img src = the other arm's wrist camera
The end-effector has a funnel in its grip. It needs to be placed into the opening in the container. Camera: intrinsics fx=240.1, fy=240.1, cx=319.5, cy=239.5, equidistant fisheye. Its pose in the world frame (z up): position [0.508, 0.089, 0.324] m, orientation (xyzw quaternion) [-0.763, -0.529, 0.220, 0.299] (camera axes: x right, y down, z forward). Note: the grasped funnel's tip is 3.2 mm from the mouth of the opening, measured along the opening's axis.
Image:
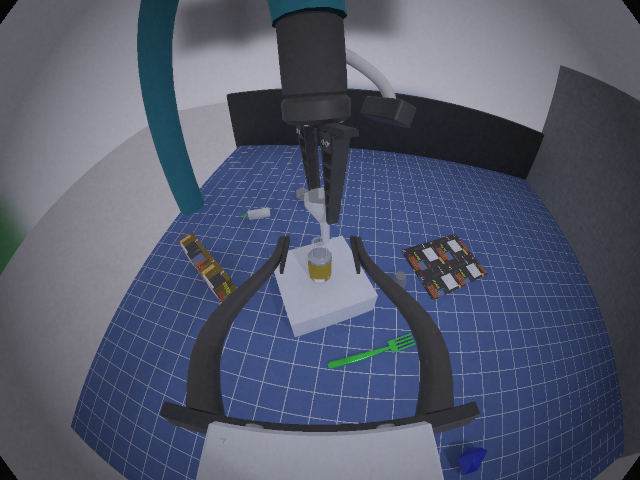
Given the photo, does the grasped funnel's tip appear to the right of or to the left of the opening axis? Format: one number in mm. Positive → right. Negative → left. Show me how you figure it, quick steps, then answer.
Tip at [325, 241], opening at [319, 242]
Gap along the axis ≈ 3.2 mm
Pushed straight in, it lands at [325, 243]
Its miss has a component of 6.7 px right
Scale that way ≈ 0.83 px/mm
Offset = 6.7 / 0.83 = 8.1 mm
Answer: 8.1
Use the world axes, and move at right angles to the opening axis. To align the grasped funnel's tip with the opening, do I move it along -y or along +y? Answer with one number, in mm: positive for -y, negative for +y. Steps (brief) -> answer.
Move right ≈ -8.1 mm, along [0.34, 0.94, 0.00]
Move to the far side ≈ 1.8 mm, along [-0.94, 0.34, 0.00]
y: -8.1 × 0.94 + 1.8 × 0.34 = -7.0 mm
Answer: 7.0
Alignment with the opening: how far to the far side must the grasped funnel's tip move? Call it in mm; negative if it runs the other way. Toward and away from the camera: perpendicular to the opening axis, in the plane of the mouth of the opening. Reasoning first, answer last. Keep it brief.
Tip at [325, 241], opening at [319, 242]
Gap along the axis ≈ 3.2 mm
Pushed straight in, it lands at [325, 243]
Its miss has a component of 1.1 px to the near side
Scale that way ≈ 0.61 px/mm
Offset = 1.1 / 0.61 = 1.8 mm
Answer: 1.8
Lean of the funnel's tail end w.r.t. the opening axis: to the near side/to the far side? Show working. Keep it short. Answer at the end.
If it were straight, the funnel would be seen about 43° from end-on
It's seen about 54° from end-on
Its tail end leans 54 - 43 = 11° to the far side, so its tip points to the near side
Answer: Far side
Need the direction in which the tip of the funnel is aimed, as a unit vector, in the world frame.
[0.19, -0.02, -0.98]
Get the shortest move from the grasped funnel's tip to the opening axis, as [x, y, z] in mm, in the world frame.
[-4.5, -7.0, 0.0]
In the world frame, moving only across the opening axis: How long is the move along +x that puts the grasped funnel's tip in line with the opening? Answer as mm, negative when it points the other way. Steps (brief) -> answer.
Move right ≈ -8.1 mm, along [0.34, 0.94, 0.00]
Move to the far side ≈ 1.8 mm, along [-0.94, 0.34, 0.00]
x: -8.1 × 0.34 + 1.8 × -0.94 = -4.4 mm
Answer: -4.4
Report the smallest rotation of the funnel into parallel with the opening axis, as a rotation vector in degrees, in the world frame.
[1, 11, 0]
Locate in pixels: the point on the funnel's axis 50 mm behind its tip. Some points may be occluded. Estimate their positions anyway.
[323, 204]
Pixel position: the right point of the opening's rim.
[324, 242]
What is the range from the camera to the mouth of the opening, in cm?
29.1 cm
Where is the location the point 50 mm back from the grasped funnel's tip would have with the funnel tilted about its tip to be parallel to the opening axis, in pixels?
[325, 208]
